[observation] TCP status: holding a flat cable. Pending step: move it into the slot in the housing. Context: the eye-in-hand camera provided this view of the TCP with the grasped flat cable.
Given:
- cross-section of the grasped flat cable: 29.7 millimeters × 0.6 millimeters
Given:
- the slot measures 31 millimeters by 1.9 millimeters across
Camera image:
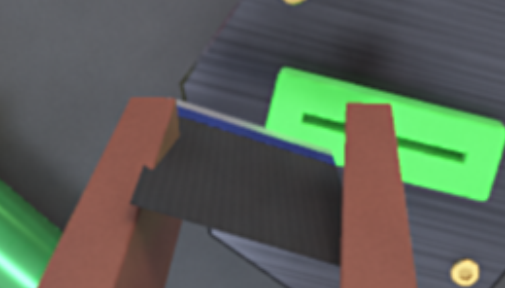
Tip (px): (250, 125)
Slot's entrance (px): (384, 138)
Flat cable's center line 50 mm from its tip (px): (251, 220)
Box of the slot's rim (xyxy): [301, 112, 467, 163]
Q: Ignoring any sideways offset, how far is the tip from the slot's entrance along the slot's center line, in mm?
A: Can't tell exactly when looking along the axis: about 7 to 26 mm. A side view would help.
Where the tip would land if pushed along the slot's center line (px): (256, 113)
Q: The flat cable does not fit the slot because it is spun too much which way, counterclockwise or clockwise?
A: clockwise
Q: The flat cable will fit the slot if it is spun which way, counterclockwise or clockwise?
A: counterclockwise
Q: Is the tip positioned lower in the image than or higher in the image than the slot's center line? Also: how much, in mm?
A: Higher, 4.6 mm
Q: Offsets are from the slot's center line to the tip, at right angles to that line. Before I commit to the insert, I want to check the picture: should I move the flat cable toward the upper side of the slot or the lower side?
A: Move it toward the lower side in the picture.
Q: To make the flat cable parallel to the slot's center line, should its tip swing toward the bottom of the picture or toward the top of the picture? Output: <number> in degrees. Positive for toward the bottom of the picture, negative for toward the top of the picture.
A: +1
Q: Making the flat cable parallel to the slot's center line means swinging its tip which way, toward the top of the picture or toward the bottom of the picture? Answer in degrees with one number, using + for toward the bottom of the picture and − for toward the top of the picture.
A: +1
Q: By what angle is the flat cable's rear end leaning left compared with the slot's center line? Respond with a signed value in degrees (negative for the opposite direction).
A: -6
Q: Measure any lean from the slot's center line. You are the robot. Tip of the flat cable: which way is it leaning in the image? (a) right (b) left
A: b
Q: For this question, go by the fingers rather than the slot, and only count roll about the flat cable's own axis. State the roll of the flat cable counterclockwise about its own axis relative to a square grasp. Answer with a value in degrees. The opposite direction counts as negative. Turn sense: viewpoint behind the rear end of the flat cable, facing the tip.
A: -18
